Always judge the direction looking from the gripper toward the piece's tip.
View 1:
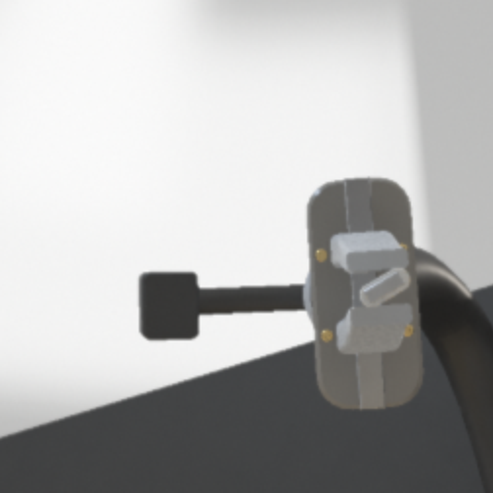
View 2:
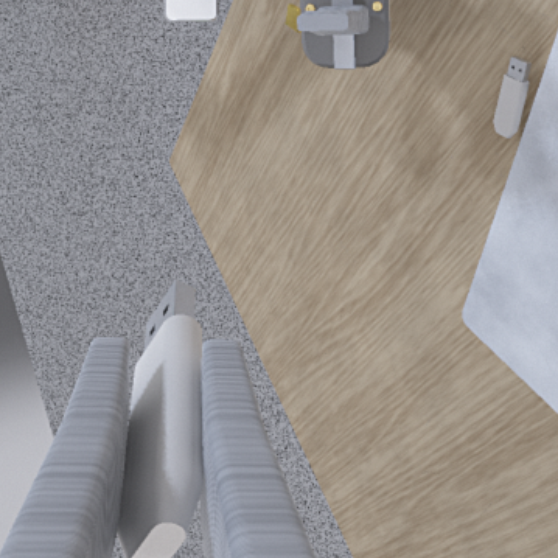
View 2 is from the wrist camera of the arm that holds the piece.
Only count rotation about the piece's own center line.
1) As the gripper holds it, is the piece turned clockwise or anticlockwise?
Clockwise
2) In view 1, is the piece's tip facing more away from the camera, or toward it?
Toward
